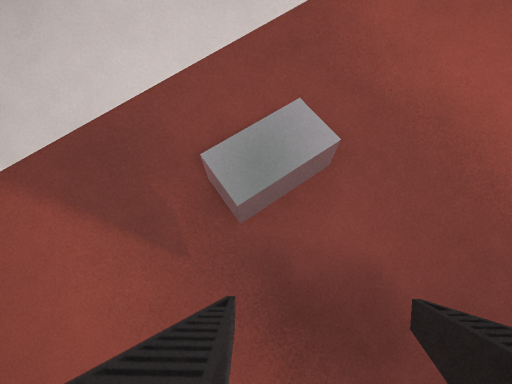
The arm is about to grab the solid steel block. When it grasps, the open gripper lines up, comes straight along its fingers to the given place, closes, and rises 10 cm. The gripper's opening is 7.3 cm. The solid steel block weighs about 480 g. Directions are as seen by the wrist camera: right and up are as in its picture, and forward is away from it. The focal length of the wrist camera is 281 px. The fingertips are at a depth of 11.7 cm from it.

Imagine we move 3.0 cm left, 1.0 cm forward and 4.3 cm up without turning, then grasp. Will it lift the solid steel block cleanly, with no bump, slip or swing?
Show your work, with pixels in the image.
Open fingertips: (170, 207) and (331, 209)
Their height above the table: 3.1 cm
Way in: clear.
Between the pads: nothing. They close 0.5 cm short of it.
Answer: No

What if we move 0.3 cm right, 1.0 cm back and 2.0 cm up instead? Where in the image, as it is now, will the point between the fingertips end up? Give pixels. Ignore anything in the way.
(335, 271)

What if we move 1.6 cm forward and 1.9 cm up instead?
(314, 258)

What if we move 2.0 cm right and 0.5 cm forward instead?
(367, 308)

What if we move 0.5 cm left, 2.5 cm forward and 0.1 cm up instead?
(301, 288)
